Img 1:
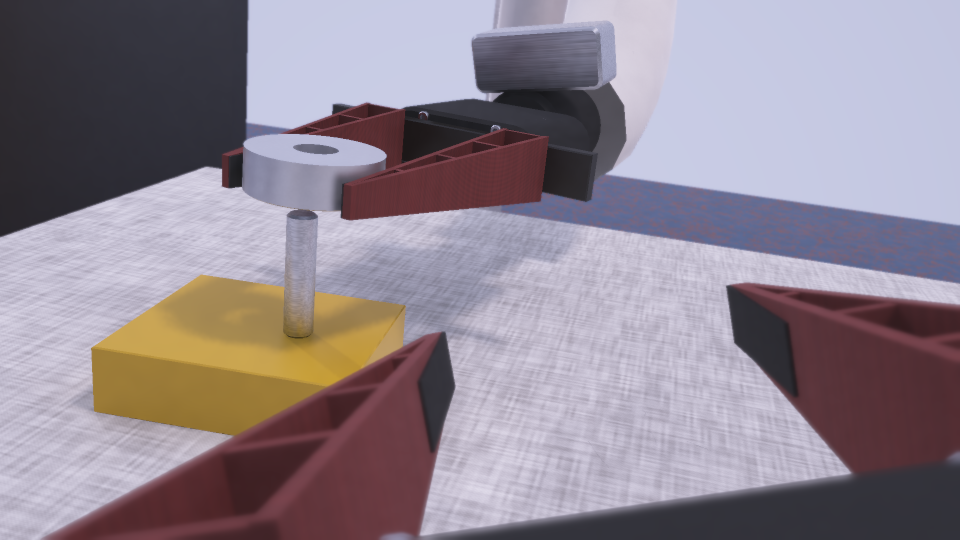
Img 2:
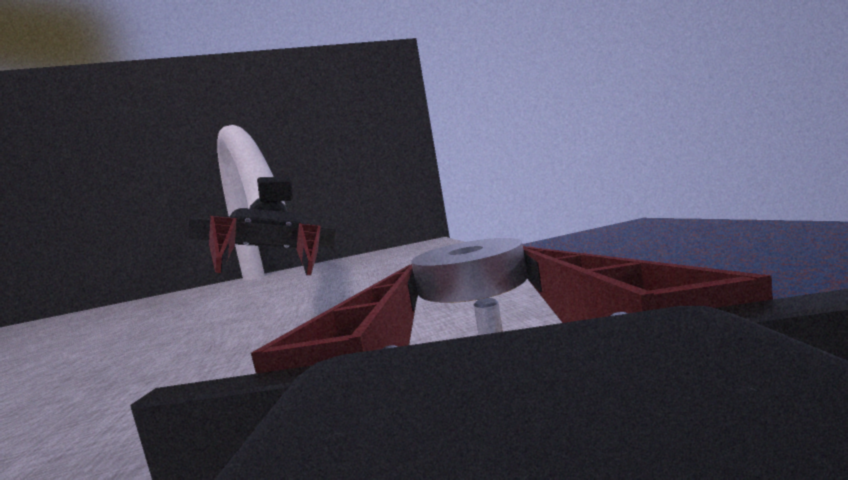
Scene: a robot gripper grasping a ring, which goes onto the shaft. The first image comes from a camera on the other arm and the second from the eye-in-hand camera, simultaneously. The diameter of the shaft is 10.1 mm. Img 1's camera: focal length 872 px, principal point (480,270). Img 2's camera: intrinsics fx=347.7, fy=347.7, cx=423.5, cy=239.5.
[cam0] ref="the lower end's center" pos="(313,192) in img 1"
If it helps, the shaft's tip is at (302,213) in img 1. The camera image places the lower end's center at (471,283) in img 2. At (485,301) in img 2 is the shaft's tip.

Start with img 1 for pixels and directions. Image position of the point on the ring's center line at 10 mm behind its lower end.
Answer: (315,161)
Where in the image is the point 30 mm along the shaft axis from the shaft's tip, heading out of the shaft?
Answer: (305,121)
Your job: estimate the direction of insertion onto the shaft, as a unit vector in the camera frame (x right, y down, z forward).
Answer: [-0.10, 0.94, 0.32]
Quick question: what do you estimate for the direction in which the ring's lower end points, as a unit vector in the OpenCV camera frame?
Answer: [-0.12, 0.94, 0.32]
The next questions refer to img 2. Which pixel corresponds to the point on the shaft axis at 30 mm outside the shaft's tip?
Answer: (474,228)
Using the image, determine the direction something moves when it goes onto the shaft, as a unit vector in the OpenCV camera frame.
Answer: [0.17, 0.98, 0.12]
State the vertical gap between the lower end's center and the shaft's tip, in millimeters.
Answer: 8 mm
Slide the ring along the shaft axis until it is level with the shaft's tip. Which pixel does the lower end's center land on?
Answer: (474,302)
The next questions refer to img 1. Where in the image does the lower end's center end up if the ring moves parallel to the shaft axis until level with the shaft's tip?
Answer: (312,216)
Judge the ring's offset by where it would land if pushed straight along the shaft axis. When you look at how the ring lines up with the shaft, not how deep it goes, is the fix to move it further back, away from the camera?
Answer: Yes
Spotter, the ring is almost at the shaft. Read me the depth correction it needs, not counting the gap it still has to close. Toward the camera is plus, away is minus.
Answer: -3 mm
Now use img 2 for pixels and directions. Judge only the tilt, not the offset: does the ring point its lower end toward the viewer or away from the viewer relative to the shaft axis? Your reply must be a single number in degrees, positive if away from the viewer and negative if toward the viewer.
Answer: 0.3
